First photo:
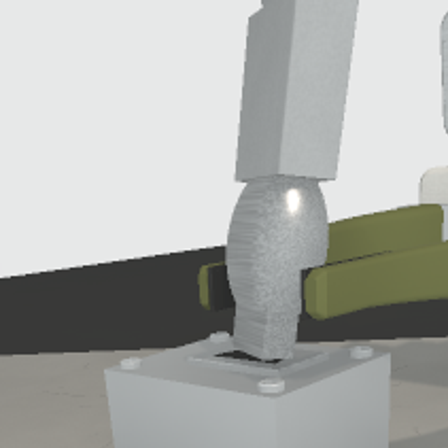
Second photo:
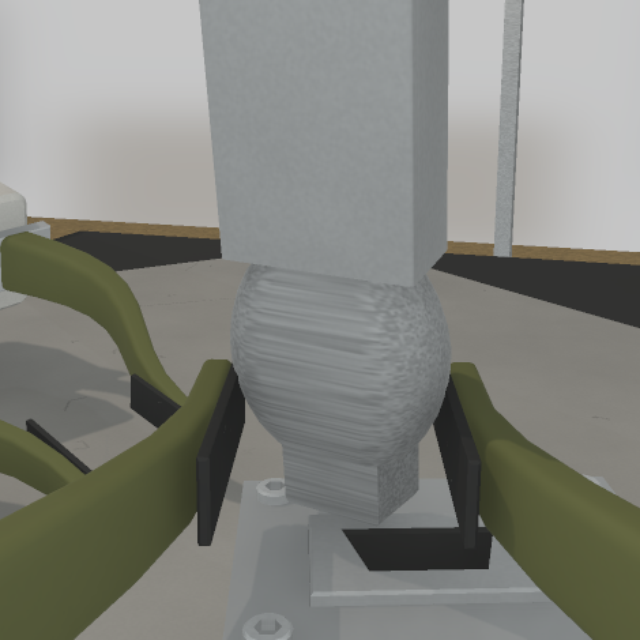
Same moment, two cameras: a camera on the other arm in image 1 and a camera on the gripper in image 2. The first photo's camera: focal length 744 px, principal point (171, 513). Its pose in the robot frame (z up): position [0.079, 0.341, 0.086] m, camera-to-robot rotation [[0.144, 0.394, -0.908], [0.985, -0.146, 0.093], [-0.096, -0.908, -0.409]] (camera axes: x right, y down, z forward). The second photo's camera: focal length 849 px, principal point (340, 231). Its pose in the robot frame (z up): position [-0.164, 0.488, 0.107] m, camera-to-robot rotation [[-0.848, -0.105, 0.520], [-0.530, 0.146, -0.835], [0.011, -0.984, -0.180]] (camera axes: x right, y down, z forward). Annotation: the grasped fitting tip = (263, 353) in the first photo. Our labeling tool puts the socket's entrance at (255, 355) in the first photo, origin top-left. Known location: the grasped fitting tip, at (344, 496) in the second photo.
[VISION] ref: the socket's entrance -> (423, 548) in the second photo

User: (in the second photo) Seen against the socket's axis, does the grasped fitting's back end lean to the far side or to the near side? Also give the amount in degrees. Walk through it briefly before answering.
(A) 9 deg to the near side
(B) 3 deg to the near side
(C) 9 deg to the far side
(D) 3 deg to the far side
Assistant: If it were straight, the grasped fitting would be seen about 62° from end-on
It's seen about 53° from end-on
Its back end leans 62 - 53 = 9° to the near side, so its tip points to the far side
Answer: A
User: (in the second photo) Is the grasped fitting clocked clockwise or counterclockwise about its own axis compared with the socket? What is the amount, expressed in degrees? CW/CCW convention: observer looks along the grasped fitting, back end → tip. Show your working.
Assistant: Across its tip, its midline runs from (289, 481) to (402, 511)
Matched to the socket, that would run from (282, 500) to (406, 492)
So it's rolled about 28° clockwise
Answer: 28 deg clockwise
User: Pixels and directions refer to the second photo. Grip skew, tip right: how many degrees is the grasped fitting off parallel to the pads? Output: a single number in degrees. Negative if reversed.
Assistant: 3
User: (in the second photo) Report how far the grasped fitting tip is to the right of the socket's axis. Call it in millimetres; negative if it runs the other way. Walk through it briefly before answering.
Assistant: Tip at (344, 496), socket at (423, 548)
Gap along the axis ≈ 3.3 mm
Pushed straight in, it lands at (344, 516)
Its miss has a component of 79.7 px left
Scale that way ≈ 6.8 px/mm
Offset = 79.7 / 6.8 = 11.7 mm
Answer: -11.7
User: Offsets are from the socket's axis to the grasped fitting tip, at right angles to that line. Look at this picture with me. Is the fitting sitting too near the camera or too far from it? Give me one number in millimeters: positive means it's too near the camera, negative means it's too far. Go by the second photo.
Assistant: -7.9 mm
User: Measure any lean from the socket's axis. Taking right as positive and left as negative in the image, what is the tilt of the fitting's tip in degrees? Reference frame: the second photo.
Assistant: 2°
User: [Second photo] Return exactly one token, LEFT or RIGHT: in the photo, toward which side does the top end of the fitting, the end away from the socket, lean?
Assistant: LEFT
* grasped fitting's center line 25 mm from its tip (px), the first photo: (275, 247)
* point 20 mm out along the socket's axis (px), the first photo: (251, 277)
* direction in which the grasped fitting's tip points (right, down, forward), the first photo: [-0.06, 0.94, 0.34]
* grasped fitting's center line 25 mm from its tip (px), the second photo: (338, 349)
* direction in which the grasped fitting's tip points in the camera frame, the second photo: [0.04, 0.94, 0.34]
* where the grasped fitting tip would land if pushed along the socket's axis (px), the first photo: (264, 366)
